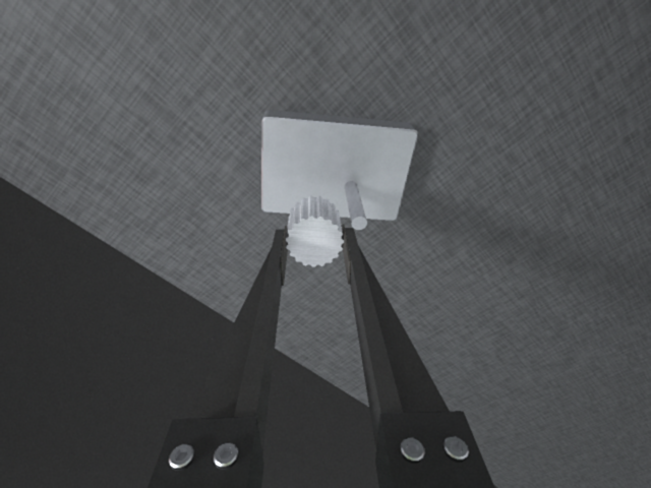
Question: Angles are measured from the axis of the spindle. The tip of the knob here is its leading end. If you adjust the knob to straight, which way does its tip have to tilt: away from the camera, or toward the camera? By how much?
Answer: Toward the camera, 6 degrees

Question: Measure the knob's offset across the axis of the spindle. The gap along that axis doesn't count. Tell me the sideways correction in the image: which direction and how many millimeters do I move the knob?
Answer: Right, 21.1 mm

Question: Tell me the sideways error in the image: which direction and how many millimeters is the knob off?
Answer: Left, 21.1 mm

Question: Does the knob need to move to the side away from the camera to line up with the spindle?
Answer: Yes

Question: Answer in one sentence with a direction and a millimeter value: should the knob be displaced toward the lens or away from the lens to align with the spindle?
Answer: It should be displaced 8.2 mm away from the lens.
